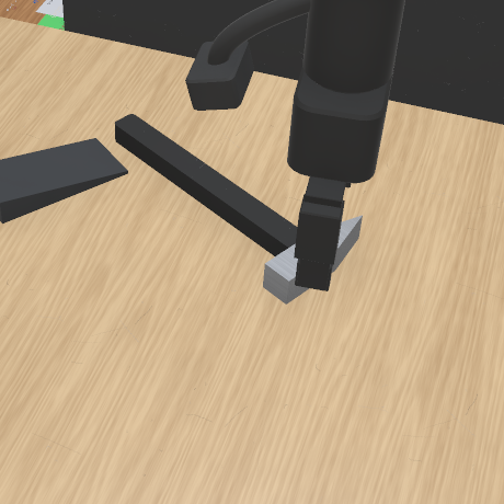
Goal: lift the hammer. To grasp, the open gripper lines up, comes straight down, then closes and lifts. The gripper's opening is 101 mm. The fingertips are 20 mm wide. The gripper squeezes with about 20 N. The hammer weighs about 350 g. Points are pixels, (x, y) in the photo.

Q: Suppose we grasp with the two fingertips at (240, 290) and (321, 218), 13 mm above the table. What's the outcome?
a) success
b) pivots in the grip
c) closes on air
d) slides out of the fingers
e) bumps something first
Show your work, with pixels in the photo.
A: Way in: clear.
The fingers overlap it by 11 mm from their tips.
Width at the pads: 54 mm
Once gripped, the pads press on it about 10° from head-on.
Weight: about 350 g
Center of mass: (296, 250), 8 mm horizontally from the middle of where it's gripped
The pads can hold that.
Answer: a
